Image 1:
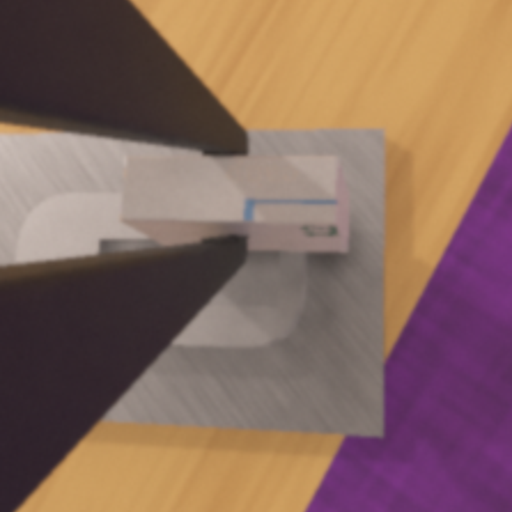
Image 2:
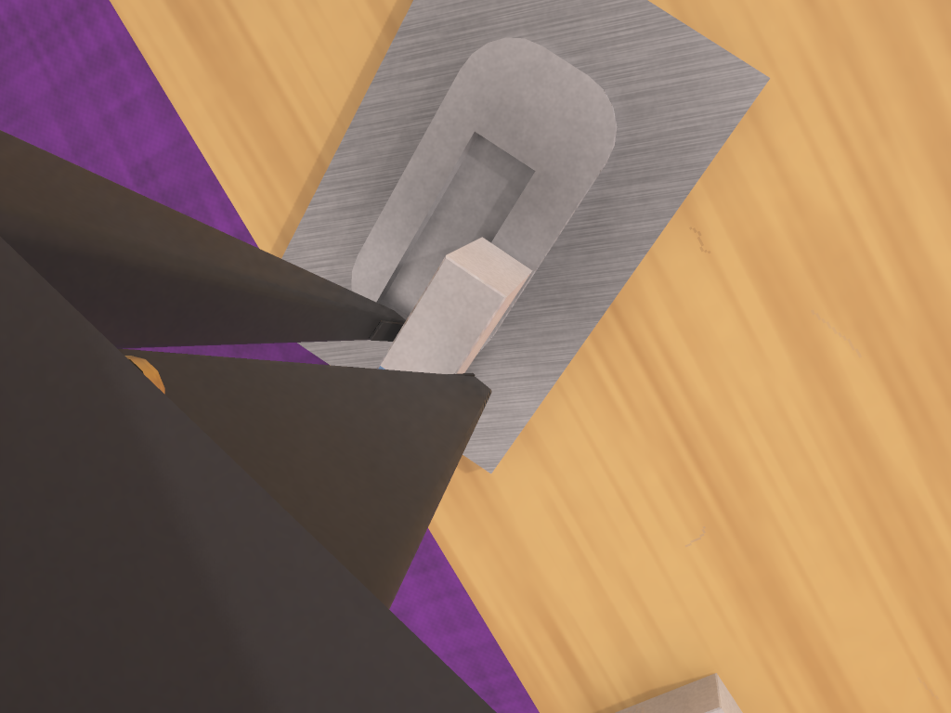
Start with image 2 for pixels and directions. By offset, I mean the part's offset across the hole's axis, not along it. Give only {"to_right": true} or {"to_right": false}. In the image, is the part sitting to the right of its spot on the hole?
{"to_right": true}
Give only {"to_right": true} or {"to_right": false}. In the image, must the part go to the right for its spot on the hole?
{"to_right": false}
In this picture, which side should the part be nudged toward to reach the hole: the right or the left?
It should be nudged toward the left.
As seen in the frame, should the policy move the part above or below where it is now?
Above
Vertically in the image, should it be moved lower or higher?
Higher
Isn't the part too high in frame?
No
